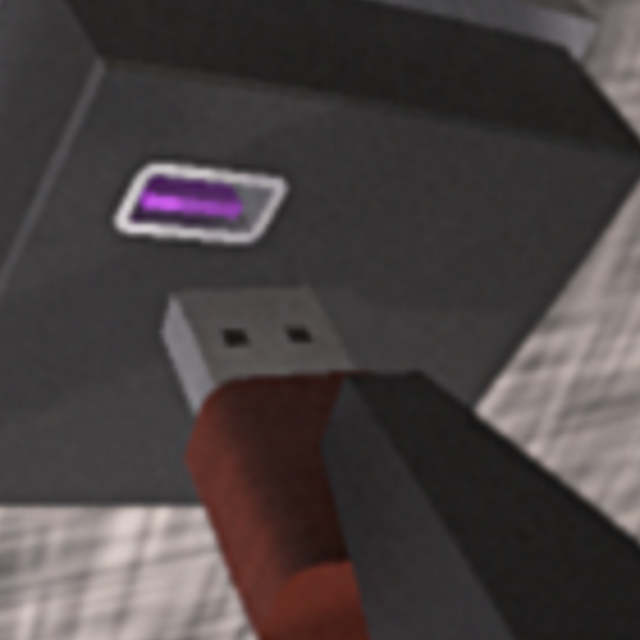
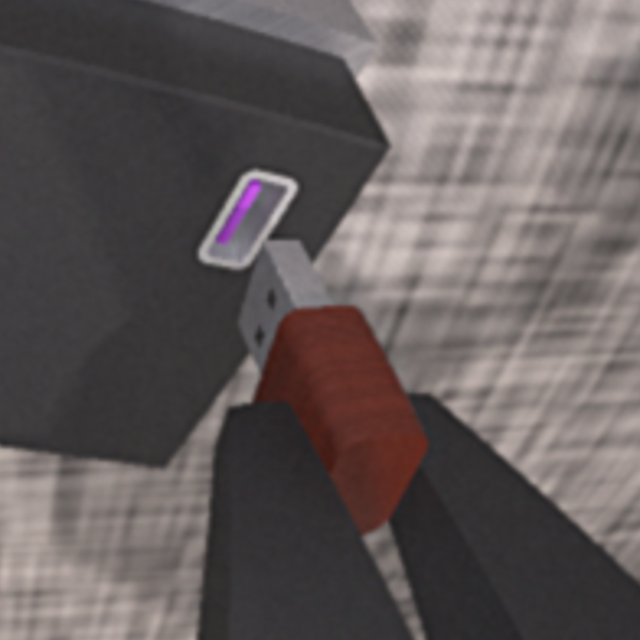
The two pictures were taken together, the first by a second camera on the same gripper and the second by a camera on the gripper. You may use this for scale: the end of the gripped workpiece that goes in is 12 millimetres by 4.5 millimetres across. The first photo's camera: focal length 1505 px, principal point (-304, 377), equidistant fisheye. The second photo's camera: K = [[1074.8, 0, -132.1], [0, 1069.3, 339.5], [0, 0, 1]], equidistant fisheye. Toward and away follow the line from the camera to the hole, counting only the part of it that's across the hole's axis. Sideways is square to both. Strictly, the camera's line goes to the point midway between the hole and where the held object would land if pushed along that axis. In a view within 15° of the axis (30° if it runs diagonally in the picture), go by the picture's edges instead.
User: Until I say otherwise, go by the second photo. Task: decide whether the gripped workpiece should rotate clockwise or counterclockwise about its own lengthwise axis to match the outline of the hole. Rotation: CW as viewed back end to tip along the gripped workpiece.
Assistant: clockwise

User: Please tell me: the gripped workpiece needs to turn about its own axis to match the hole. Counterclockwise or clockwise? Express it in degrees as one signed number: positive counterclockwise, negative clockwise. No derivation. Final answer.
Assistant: -13

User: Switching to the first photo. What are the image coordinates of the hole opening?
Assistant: (202, 204)

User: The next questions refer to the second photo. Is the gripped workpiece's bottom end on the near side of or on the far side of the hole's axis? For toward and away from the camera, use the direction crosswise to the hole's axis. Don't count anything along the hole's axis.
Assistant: near side

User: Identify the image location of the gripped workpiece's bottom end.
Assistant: (267, 281)

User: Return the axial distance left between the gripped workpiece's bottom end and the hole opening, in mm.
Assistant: 11.4

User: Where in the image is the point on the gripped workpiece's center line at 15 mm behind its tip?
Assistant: (314, 379)

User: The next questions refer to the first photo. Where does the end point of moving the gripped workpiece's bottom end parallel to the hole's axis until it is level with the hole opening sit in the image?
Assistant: (184, 212)

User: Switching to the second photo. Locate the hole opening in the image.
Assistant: (246, 221)

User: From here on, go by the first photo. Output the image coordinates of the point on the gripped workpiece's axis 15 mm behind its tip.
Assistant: (301, 447)

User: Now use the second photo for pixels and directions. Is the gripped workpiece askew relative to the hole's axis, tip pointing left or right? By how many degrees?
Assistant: 6 degrees left

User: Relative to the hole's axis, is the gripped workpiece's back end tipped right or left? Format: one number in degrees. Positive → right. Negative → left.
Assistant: 6

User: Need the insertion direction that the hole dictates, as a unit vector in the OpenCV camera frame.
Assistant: [0.01, -0.75, 0.66]

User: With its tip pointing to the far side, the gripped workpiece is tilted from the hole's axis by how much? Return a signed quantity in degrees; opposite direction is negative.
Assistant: 2

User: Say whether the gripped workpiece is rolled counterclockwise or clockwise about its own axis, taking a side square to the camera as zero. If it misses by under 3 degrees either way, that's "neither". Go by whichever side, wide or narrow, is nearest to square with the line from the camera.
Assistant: clockwise

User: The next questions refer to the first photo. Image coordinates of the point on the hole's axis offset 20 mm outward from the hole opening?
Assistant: (298, 382)

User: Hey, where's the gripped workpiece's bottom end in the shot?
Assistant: (237, 309)

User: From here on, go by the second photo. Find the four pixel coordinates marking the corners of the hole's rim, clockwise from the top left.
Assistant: (251, 176), (290, 186), (242, 263), (204, 255)

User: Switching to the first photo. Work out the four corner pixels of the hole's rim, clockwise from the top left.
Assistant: (150, 172), (276, 187), (250, 234), (125, 221)

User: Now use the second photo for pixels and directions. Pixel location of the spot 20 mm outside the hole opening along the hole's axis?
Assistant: (288, 350)

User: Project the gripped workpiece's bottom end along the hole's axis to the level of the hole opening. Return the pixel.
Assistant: (243, 212)
